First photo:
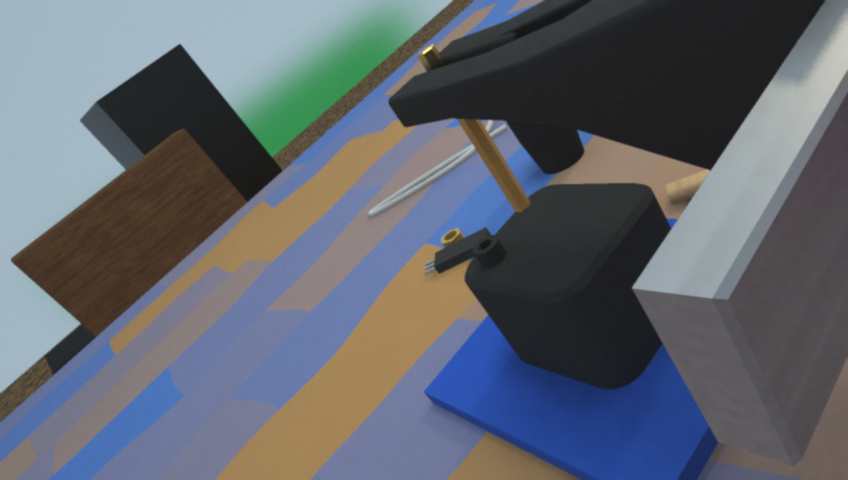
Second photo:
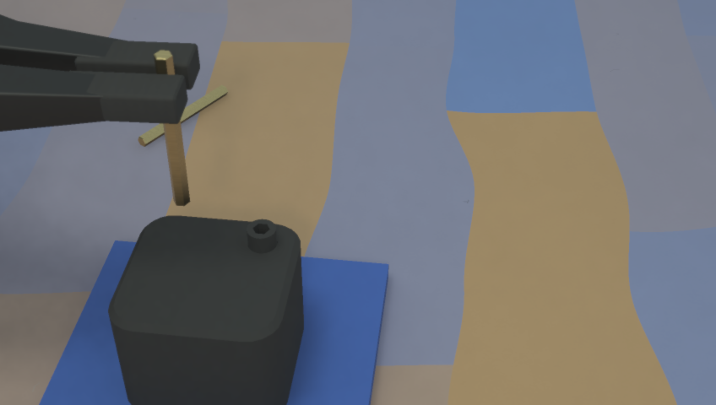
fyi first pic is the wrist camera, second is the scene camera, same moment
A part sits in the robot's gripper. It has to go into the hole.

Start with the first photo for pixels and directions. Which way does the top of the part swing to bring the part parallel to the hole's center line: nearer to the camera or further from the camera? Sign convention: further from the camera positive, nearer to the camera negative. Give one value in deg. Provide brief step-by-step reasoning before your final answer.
If it were straight, the part would be seen about 63° from end-on
It's seen about 64° from end-on
Its top leans 64 - 63 = 1° further from the camera, so its tip points nearer to the camera
So: -1
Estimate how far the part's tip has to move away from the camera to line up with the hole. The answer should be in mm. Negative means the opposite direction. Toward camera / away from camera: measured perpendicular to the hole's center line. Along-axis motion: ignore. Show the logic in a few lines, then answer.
The first photo: tip at (523, 207), hole at (484, 244)
The second photo: tip at (181, 201), hole at (261, 228)
Let g be the gap along the axis, d the offset away from the first photo's camera, and s the offset to the right in the first photo
s ≈ 13.5 mm
In the first photo it looks 2.3 mm out along the axis: 0.89 g + 0.46 d - 0.02 s = 2.3
In the second photo it looks 8.6 mm out along the axis: 0.75 g - 0.47 d - 0.46 s = 8.6
Solving: g = 10.5 mm, d = -14.7 mm
So: +14.7
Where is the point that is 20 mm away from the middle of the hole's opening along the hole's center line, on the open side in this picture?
(446, 188)
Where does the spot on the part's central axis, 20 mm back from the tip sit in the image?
(482, 141)
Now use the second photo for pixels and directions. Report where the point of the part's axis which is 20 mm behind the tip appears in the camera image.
(173, 139)
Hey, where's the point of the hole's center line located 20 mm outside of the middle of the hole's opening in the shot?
(256, 169)
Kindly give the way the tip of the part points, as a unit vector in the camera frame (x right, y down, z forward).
[-0.02, 0.76, 0.65]
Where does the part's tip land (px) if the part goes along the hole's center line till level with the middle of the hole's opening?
(186, 232)
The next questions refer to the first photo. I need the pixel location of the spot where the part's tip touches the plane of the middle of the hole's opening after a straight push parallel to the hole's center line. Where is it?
(543, 239)
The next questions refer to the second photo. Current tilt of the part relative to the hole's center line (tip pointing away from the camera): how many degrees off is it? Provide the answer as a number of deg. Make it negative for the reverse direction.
+1
